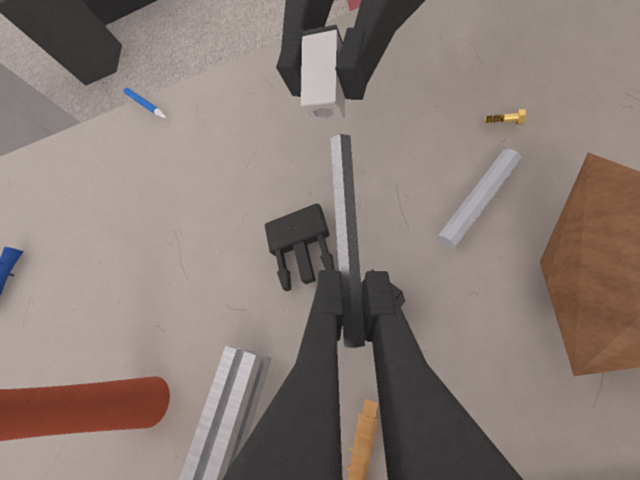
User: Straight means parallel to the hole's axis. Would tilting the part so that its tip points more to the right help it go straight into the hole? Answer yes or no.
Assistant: yes
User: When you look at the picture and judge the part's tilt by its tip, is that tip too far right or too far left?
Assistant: The tip is too far left.
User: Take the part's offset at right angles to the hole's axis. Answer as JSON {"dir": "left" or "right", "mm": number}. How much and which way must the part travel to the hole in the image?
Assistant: {"dir": "left", "mm": 7}
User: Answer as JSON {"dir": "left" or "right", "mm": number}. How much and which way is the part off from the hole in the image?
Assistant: {"dir": "right", "mm": 7}
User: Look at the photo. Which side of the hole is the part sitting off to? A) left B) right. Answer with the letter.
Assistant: B
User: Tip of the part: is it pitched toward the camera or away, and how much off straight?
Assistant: Away, 2.5°
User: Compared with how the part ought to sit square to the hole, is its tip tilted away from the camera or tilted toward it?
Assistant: Away from the camera
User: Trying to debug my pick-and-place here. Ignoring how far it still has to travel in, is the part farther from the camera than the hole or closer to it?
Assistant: Closer
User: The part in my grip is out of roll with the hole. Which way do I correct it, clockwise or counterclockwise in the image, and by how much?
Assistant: Counterclockwise, by 9.5°.
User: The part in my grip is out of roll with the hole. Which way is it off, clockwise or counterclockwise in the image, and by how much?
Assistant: Clockwise, by 9.5°.
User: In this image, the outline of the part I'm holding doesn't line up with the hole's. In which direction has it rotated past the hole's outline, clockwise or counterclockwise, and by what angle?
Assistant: Clockwise, 9.5°.
